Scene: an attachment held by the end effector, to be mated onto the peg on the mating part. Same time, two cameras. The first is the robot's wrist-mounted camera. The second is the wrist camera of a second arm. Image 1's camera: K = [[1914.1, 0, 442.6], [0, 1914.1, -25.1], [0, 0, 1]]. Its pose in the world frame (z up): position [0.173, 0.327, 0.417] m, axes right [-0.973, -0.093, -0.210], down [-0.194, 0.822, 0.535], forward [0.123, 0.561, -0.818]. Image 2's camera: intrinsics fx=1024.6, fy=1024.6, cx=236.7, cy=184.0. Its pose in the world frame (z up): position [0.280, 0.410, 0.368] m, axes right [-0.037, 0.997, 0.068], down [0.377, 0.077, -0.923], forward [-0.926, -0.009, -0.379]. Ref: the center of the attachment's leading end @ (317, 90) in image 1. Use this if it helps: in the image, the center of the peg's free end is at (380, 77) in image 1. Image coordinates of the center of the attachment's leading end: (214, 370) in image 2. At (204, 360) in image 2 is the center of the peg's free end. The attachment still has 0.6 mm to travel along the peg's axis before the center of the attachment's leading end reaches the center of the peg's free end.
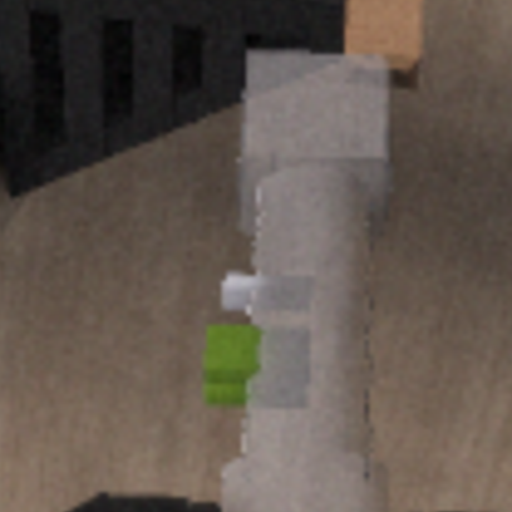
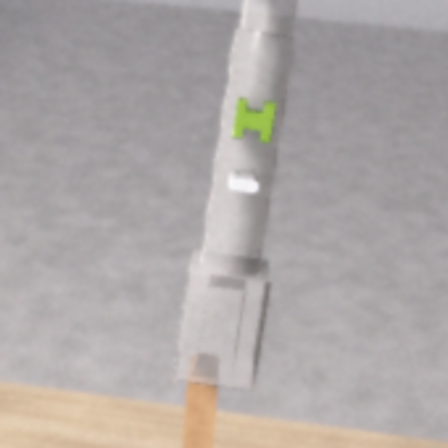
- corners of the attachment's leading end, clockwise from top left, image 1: (247, 47), (391, 53), (384, 132), (246, 127)
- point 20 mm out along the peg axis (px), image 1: (368, 277)
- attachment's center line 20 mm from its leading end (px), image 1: (311, 310)
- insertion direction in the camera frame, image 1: [0.01, -0.56, 0.83]
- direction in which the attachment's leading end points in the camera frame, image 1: [-0.03, -0.63, 0.78]
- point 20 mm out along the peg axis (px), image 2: (218, 161)
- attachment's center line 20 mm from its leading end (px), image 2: (245, 164)
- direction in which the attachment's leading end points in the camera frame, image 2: [-0.15, 0.98, 0.14]
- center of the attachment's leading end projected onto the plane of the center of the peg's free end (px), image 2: (213, 376)
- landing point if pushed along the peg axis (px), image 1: (318, 85)
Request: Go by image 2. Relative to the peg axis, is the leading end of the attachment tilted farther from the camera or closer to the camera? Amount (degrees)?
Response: 2.6° closer
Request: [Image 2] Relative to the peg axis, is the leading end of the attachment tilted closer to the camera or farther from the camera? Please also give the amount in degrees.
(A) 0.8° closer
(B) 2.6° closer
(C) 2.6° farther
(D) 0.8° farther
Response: B
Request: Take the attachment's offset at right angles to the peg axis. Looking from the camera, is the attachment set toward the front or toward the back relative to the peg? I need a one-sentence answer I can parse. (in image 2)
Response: It is set toward the front.
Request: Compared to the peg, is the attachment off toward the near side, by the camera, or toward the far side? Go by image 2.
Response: Toward the near side, 4.3 mm.
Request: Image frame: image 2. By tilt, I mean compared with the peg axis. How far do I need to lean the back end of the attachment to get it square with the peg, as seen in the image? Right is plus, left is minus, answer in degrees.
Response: -4.3°
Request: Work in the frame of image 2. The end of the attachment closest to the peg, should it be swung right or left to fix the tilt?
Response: It should be swung right.
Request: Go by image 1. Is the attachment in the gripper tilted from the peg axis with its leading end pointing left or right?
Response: left
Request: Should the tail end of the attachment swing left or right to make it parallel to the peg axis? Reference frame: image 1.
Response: left
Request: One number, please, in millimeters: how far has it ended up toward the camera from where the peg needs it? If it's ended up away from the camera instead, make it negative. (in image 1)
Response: -1.1 mm
